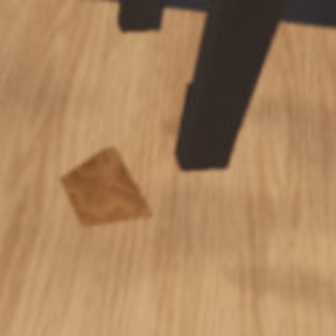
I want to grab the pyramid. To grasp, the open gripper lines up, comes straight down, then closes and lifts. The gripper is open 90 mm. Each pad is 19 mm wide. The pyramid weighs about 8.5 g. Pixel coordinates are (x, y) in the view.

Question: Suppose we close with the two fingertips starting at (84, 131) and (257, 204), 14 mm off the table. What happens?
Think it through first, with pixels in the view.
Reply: Way in: clear.
The fingers overlap it by 3 mm from their tips.
They only catch its edge, so the first finger pushes it aside.
Answer: A finger catches its edge, and pushes it aside.
